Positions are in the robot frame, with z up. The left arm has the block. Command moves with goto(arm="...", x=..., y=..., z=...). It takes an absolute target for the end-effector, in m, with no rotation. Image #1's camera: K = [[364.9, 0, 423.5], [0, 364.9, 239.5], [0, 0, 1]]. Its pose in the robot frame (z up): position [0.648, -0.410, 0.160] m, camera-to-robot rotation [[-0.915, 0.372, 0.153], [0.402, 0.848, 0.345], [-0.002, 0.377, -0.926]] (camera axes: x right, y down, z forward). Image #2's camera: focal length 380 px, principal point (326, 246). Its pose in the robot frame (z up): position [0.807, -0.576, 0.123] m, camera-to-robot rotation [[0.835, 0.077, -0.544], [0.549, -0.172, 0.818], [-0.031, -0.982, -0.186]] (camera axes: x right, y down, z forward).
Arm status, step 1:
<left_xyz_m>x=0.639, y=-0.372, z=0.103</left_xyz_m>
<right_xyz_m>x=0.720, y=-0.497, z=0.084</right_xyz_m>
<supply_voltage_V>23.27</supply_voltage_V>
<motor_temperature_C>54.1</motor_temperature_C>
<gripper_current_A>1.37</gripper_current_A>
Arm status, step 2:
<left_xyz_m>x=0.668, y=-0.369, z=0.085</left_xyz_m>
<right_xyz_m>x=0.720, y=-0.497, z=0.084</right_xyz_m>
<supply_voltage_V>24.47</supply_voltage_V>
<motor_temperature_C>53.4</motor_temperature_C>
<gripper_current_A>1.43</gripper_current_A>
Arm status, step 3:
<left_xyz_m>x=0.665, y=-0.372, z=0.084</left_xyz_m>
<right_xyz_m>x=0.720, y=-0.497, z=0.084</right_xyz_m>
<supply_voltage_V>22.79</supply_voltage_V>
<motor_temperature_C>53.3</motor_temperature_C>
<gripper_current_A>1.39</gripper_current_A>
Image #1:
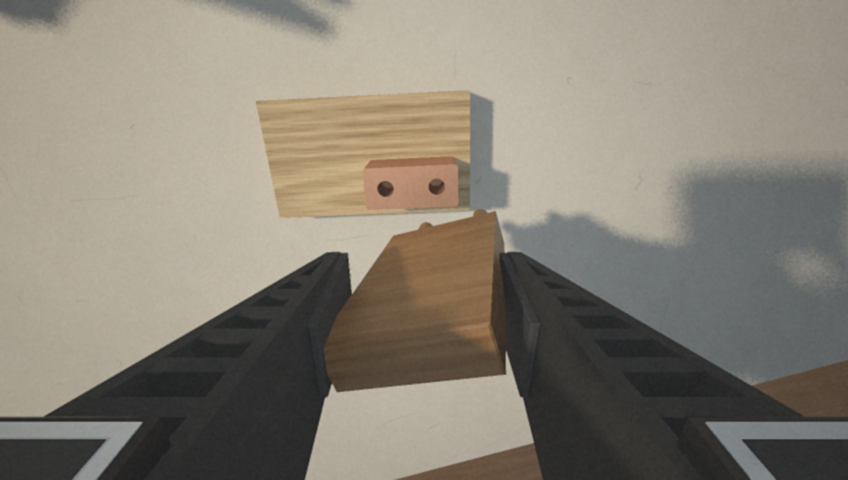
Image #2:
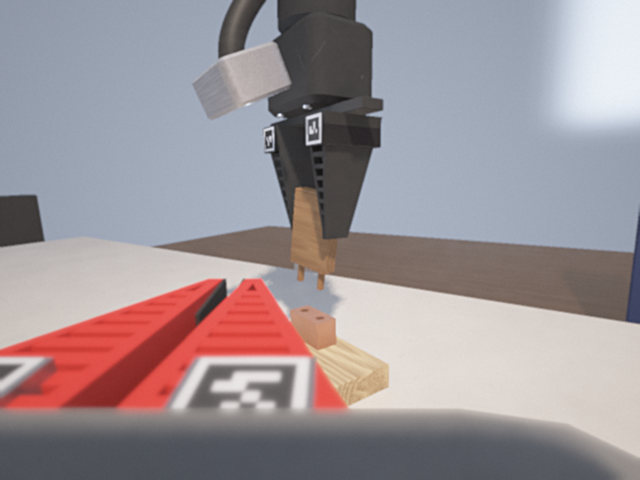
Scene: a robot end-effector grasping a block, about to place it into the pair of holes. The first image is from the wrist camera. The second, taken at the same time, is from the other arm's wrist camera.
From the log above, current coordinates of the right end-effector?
x=0.720, y=-0.497, z=0.084
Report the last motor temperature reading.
53.3 C
